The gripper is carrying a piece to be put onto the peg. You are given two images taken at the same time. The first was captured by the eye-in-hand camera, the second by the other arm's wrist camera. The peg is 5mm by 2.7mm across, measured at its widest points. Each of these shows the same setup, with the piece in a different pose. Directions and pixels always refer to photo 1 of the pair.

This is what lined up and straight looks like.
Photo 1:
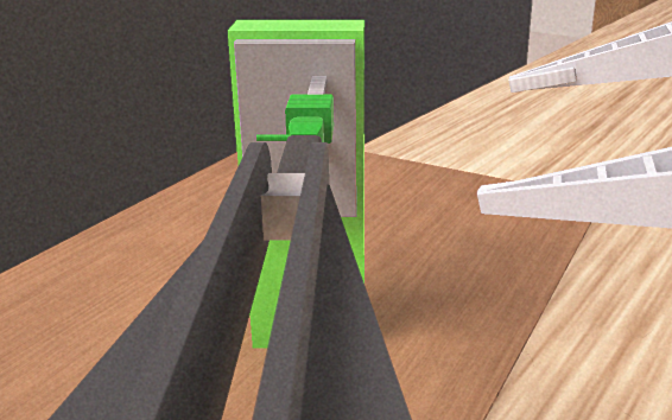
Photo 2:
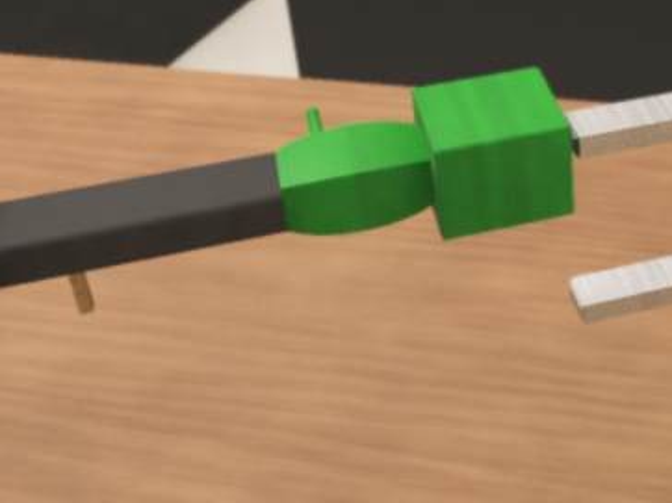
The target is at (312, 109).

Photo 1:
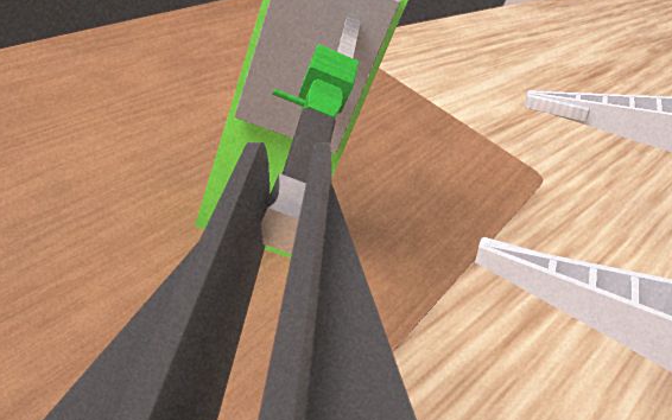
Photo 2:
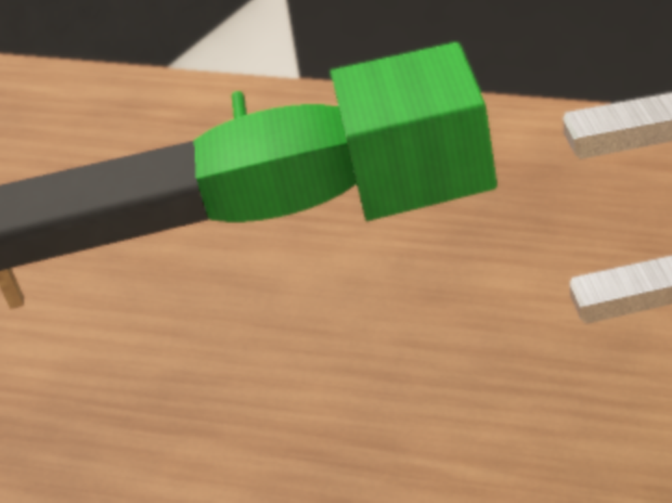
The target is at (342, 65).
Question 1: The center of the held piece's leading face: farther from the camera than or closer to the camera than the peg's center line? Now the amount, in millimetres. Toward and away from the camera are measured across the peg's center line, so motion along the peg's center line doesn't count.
Closer, 3.1 mm
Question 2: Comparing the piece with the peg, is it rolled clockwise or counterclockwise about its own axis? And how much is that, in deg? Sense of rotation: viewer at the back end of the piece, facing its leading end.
Clockwise, 2.3°
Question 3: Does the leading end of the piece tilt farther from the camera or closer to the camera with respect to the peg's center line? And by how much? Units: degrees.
Closer, 3.5°
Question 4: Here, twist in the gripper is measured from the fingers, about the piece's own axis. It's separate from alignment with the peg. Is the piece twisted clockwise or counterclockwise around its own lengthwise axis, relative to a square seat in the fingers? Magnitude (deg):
Clockwise, 22.6°
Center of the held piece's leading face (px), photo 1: (332, 66)

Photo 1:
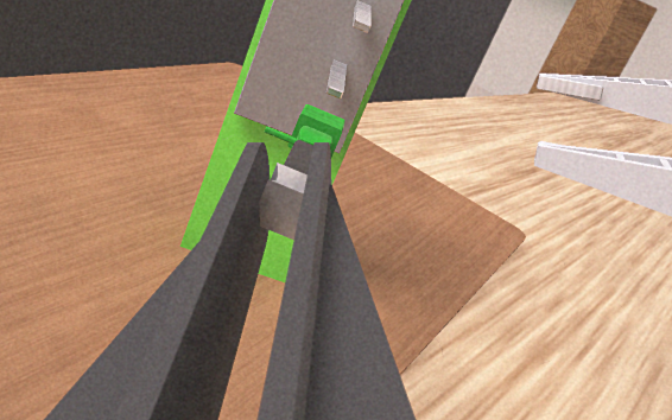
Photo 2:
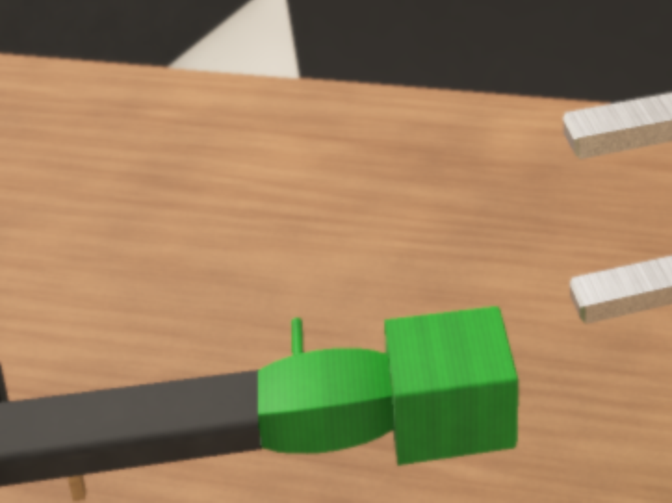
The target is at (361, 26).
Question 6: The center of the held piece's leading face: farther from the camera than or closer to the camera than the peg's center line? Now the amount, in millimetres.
Farther, 30.9 mm
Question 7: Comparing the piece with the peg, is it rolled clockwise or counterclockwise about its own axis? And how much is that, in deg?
Clockwise, 0.6°
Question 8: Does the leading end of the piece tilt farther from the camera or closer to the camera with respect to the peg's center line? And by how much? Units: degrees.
Farther, 4.9°
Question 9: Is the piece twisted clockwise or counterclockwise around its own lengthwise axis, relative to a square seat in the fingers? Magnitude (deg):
Clockwise, 23.1°
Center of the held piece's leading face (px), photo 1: (319, 127)
